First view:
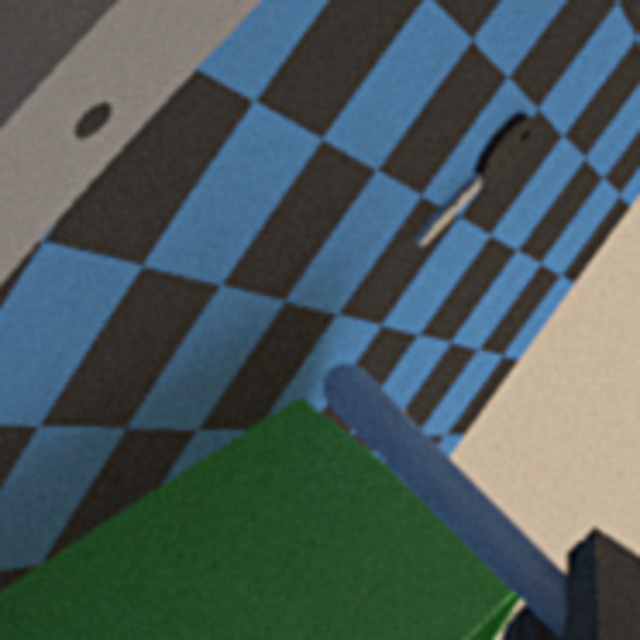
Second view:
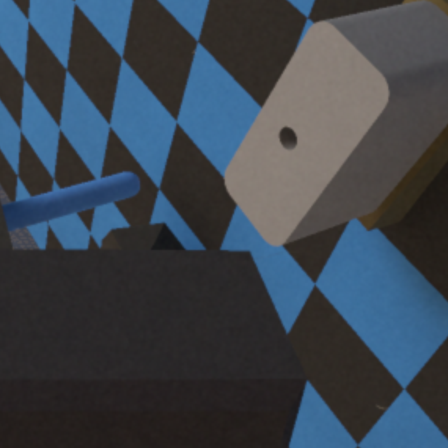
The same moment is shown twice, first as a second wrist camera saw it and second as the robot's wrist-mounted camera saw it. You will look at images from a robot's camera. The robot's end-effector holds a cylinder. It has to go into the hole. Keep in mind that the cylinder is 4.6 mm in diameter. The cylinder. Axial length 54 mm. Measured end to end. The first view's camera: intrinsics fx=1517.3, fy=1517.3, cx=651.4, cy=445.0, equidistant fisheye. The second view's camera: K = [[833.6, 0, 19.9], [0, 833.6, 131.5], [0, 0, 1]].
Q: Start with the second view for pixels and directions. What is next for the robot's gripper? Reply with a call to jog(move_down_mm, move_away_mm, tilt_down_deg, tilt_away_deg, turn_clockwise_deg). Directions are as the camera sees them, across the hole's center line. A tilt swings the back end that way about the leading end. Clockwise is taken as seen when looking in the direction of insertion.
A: jog(0.0, 0.0, 0, 0, 0)
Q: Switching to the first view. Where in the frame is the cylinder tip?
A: [330, 371]
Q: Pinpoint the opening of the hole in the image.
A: [93, 120]
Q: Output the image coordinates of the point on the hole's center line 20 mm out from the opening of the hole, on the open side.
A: [216, 251]
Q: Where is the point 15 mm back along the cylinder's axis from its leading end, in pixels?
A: [441, 484]
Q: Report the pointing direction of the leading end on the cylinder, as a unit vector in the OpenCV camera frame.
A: [-0.71, -0.70, 0.09]
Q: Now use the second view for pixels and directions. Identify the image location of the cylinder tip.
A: [137, 181]
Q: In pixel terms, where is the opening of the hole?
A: [288, 138]
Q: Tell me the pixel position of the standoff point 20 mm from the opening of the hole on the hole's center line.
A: [209, 160]
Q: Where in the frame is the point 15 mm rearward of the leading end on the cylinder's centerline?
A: [66, 201]
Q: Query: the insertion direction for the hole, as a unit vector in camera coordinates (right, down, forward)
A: [0.87, -0.21, 0.44]
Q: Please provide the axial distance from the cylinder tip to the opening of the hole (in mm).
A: 36.7
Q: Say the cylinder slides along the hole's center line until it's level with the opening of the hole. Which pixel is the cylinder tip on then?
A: [288, 138]
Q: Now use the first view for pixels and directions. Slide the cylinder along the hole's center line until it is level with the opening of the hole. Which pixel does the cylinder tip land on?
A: [93, 120]
